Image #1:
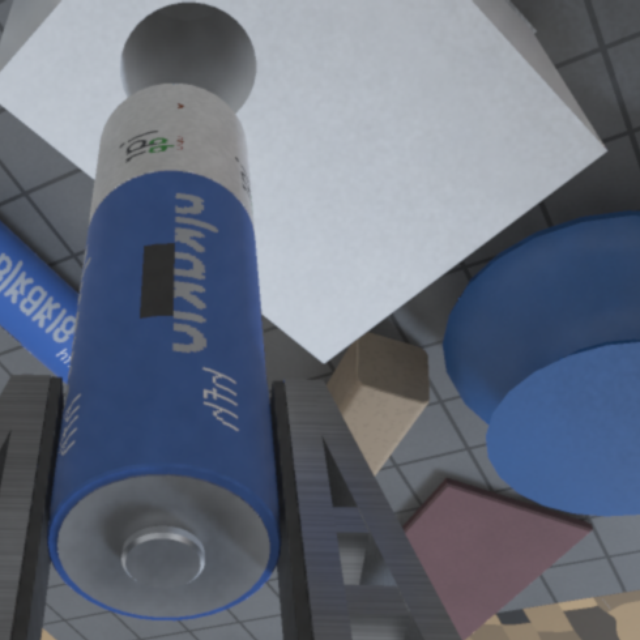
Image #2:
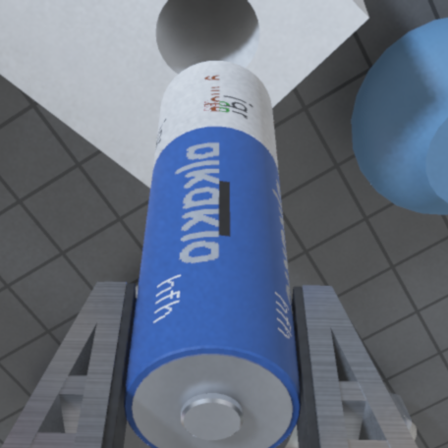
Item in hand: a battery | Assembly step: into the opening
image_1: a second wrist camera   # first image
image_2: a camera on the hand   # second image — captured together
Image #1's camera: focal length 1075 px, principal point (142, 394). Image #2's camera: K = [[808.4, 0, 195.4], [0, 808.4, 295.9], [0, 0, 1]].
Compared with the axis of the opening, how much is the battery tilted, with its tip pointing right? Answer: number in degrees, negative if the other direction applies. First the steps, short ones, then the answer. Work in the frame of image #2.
Tip at (216, 112)
50 mm back along its center line: (213, 315)
If it were straight, that would be at (211, 315)
The difference has a component of 1.6 px right
At about 8.54 px/mm, that's 1.6 / 8.54 = 0.2 mm
Its rear end leans asin(0.2 / 50) = 0° that way
Answer: 0
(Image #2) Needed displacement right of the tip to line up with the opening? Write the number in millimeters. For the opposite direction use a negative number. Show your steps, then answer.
Tip at (216, 112), opening at (207, 34)
Gap along the axis ≈ 27.9 mm
Pushed straight in, it lands at (217, 43)
Its miss has a component of 10.4 px right
Scale that way ≈ 5.27 px/mm
Offset = 10.4 / 5.27 = 2.0 mm
Answer: -2.0
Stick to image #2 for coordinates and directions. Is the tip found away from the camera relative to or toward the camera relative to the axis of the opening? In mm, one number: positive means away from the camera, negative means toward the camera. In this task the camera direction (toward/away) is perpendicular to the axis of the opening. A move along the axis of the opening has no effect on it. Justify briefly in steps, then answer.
Image #2: tip at (216, 112), opening at (207, 34)
Image #1: tip at (173, 151), opening at (188, 70)
Let g be the gap along the axis, d the offset away from image #2's camera, and s the offset to the right in image #2
s ≈ 2.0 mm
In image #2 it looks 12.0 mm out along the axis: 0.38 g + 0.92 d - 0.01 s = 12.0
In image #1 it looks 9.7 mm out along the axis: 0.4 g - 0.92 d - 0.05 s = 9.7
Solving: g = 28.0 mm, d = 1.5 mm
Answer: 1.5
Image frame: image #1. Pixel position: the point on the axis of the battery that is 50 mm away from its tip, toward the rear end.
(166, 422)
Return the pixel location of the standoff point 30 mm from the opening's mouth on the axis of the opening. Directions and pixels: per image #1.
(188, 171)
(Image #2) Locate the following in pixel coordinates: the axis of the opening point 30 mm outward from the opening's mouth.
(204, 109)
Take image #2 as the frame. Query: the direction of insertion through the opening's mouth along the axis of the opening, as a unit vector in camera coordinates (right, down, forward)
[0.03, -0.65, 0.76]
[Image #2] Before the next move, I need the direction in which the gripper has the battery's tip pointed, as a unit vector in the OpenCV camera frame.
[0.03, -0.65, 0.76]
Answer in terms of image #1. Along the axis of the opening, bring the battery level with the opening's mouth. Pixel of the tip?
(174, 59)
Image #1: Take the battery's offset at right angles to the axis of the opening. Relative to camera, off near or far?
Near
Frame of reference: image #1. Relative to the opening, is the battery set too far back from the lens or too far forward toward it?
Too far forward toward the lens, 1.6 mm.
